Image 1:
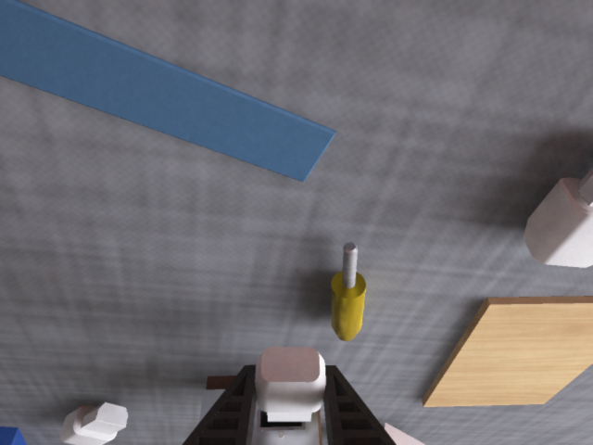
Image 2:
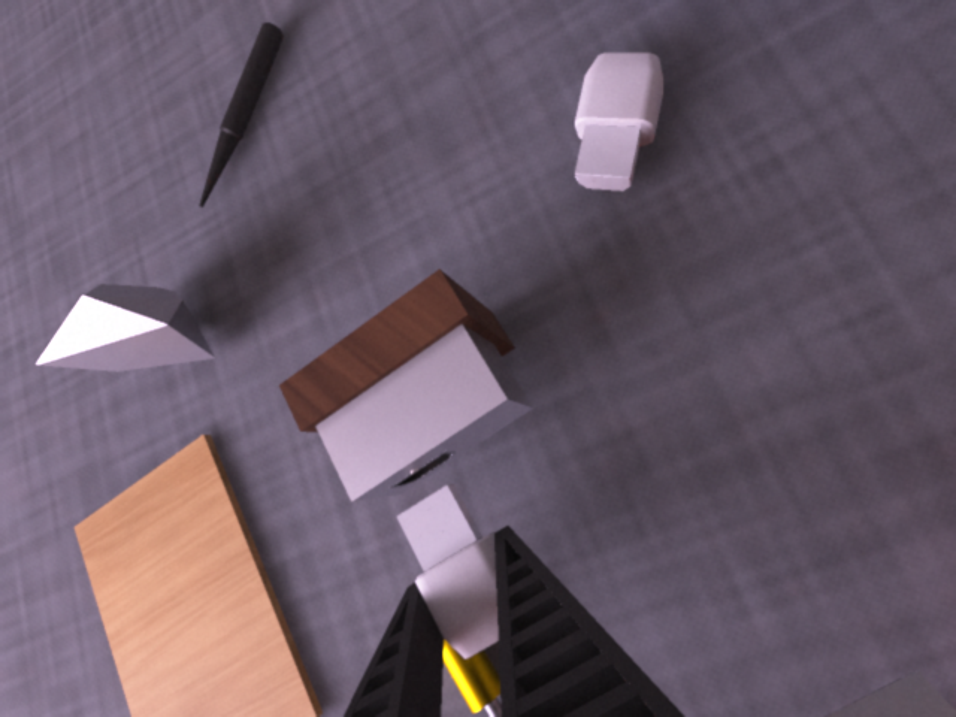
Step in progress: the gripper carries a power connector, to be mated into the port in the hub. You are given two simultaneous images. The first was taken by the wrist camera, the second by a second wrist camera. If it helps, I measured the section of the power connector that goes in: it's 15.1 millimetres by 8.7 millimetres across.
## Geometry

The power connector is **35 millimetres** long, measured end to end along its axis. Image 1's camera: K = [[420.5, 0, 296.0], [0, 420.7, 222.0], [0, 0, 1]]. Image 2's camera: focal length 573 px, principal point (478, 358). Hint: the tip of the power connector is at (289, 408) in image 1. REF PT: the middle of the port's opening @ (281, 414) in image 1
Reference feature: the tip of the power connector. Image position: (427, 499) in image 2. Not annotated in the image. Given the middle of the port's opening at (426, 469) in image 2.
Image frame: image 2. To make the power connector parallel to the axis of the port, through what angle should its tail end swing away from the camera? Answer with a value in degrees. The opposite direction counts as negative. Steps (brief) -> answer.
If it were straight, the power connector would be seen about 82° from end-on
It's seen about 83° from end-on
Its tail end leans 83 - 82 = 1° further from the camera, so its tip points nearer to the camera
Answer: -1
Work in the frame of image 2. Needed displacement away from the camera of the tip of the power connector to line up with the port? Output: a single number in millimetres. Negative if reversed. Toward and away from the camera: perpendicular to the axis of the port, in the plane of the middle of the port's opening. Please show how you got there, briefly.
Image 2: tip at (427, 499), port at (426, 469)
Image 1: tip at (289, 408), port at (281, 414)
Let g be the gap along the axis, d the offset away from image 2's camera, and s the offset to the right in image 2
s ≈ -3.1 mm
In image 2 it looks 6.6 mm out along the axis: 0.98 g + 0.18 d = 6.6
In image 1 it looks 1.6 mm out along the axis: 0.33 g + 0.87 d + 0.36 s = 1.6
Solving: g = 6.6 mm, d = 0.6 mm
Answer: -0.6
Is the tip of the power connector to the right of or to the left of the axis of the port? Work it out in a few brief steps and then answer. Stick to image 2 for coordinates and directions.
Tip at (427, 499), port at (426, 469)
Gap along the axis ≈ 6.6 mm
Pushed straight in, it lands at (415, 475)
Its miss has a component of 12.3 px to the left
Scale that way ≈ 4.03 px/mm
Offset = 12.3 / 4.03 = 3.1 mm
Answer: Left
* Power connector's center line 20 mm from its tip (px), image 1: (290, 385)
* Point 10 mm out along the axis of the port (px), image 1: (280, 404)
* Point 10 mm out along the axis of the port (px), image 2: (444, 504)
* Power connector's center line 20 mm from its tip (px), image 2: (466, 573)
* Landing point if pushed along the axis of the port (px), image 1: (289, 415)
